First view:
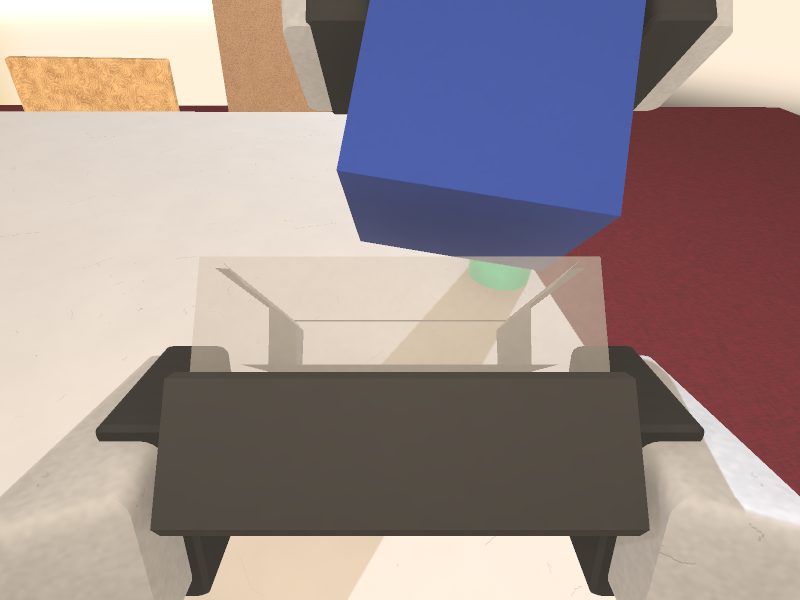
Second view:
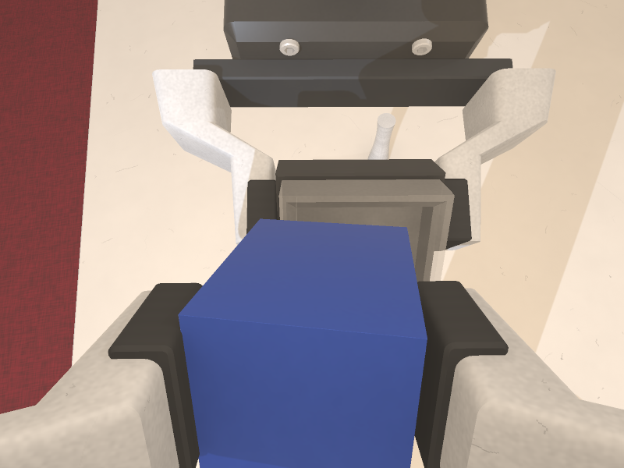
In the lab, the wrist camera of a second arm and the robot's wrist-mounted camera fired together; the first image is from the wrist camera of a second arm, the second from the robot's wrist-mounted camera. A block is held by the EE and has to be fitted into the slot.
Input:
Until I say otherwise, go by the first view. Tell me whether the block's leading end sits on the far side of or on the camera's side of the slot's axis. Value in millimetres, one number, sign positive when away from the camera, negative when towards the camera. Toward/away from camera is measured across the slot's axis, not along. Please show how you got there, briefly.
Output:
The first view: leading end at (461, 231), slot at (399, 298)
The second view: leading end at (330, 287), slot at (362, 271)
Let g be the gap along the axis, d the offset away from the first view's camera, and s the offset to the right in the first view
s ≈ 8.0 mm
In the first view it looks 8.7 mm out along the axis: 0.98 g - 0.21 d + 0.01 s = 8.7
In the second view it looks 1.9 mm out along the axis: 0.53 g + 0.81 d - 0.27 s = 1.9
Solving: g = 8.7 mm, d = -0.7 mm
Answer: -0.7

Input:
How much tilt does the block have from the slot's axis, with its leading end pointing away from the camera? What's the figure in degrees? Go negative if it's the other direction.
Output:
4

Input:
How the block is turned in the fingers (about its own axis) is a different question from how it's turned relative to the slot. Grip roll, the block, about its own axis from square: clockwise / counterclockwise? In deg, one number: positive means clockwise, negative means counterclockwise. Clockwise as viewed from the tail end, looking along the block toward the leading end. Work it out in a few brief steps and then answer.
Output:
Across its leading end, its midline runs from (350, 213) to (572, 250)
Square in the fingers, that would run from (350, 213) to (572, 250)
So it's rolled about 0°
Answer: 0

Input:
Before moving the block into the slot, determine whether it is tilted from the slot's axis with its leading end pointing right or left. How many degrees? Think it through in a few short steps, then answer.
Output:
Leading end at (461, 231)
30 mm back along its center line: (494, 23)
If it were straight, that would be at (455, 31)
The difference has a component of 37.3 px right
At about 7.19 px/mm, that's 37.3 / 7.19 = 5.2 mm
Its tail end leans asin(5.2 / 30) = 10° that way, so its leading end points left
Answer: Left, 10°

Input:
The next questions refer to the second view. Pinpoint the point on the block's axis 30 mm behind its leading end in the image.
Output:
(305, 390)

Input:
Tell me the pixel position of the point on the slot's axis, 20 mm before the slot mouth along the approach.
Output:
(375, 326)

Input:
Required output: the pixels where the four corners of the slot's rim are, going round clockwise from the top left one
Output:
(295, 211), (436, 210), (419, 323), (298, 324)

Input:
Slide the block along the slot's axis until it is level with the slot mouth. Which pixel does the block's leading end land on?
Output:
(328, 267)

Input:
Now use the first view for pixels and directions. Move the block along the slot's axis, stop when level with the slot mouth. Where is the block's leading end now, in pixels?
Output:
(462, 296)
